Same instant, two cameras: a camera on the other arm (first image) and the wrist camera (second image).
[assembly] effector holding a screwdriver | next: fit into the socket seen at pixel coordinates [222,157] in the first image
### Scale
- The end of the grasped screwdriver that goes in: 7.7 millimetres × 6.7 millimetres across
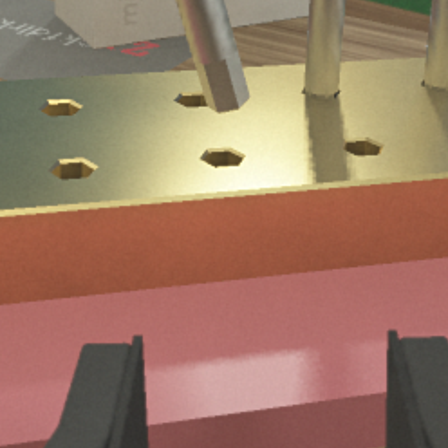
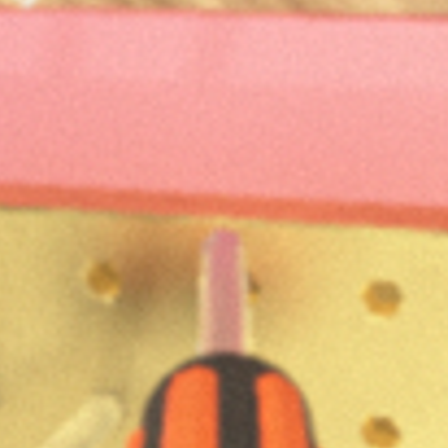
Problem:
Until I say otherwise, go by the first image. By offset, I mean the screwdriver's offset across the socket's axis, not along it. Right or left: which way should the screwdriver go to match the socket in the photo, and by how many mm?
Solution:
Left, 0.9 mm

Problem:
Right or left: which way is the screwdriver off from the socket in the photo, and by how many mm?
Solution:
Right, 0.9 mm

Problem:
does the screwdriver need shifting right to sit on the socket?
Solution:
no

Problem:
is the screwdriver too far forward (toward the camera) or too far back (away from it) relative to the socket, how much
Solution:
too far forward, 14.0 mm

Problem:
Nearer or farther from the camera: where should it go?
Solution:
farther

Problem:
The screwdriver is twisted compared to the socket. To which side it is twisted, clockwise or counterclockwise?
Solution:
Clockwise

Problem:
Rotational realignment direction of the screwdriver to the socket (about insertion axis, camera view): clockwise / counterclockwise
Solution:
counterclockwise

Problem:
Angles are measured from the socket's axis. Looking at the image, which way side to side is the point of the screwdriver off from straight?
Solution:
Right
